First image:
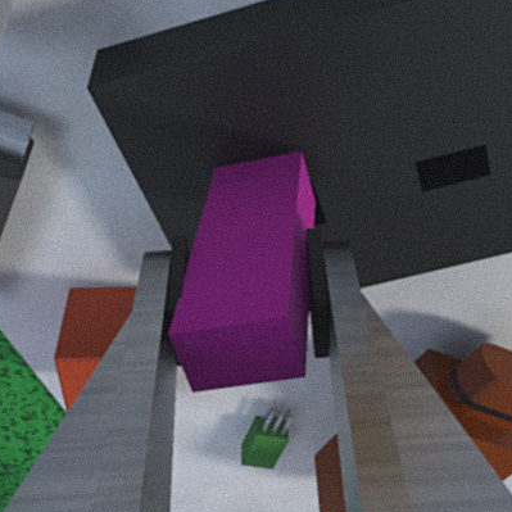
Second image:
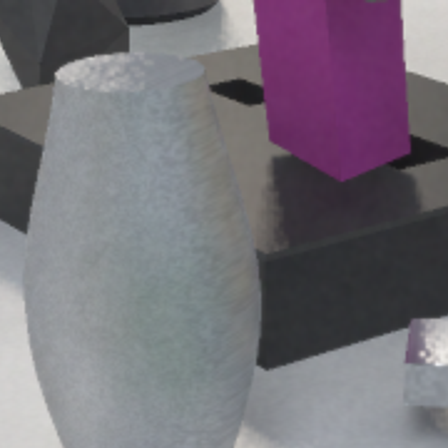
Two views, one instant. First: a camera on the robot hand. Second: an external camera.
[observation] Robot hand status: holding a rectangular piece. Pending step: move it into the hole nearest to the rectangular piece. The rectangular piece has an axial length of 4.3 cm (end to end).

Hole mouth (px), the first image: (278, 213)
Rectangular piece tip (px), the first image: (265, 184)
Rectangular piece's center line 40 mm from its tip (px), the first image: (240, 342)
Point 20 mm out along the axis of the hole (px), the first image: (284, 294)
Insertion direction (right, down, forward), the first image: [-0.05, -0.62, 0.78]
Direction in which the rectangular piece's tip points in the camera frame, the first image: [0.07, -0.50, 0.86]
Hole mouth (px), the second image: (392, 146)
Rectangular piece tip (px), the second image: (338, 146)
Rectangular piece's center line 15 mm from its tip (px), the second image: (328, 25)
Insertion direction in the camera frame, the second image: [0.02, 0.85, 0.52]
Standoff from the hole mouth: 1.6 mm
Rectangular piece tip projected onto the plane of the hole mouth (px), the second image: (338, 159)
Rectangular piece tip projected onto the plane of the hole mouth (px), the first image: (265, 179)

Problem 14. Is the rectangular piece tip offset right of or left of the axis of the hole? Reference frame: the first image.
Left

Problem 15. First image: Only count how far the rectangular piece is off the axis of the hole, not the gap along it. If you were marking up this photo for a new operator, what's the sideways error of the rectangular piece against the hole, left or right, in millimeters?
Left, 2.0 mm

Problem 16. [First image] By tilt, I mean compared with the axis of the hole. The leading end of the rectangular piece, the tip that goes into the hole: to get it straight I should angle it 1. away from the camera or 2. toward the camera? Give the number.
2

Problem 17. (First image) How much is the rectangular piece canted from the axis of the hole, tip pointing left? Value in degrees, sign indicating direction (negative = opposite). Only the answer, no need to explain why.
-6

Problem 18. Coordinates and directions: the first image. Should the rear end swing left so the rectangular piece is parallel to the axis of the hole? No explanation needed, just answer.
No

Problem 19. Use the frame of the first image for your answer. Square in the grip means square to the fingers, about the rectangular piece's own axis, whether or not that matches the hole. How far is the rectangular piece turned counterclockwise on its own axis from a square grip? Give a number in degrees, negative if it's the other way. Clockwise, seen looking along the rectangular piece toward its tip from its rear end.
12

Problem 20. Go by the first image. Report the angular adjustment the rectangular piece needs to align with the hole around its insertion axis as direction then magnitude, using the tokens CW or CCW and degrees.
CCW 2

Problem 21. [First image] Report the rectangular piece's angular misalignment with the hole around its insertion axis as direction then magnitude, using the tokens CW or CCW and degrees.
CW 2

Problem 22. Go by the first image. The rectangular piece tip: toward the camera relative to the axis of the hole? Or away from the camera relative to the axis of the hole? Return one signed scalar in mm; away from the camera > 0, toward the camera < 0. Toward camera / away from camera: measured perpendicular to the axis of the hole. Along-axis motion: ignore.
-8.1

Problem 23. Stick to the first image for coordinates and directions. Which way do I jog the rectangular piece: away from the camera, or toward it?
away

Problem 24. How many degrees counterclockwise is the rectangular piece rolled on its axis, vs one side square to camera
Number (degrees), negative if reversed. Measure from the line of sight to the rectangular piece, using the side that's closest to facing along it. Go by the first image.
23

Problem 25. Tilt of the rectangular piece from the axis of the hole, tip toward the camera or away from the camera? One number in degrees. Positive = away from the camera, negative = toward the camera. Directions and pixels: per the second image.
9

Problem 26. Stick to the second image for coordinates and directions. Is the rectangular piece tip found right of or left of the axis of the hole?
Left

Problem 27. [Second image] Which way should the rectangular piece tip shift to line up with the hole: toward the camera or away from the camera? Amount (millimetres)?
Away, 5.2 mm

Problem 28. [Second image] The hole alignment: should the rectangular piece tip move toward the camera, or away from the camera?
Away
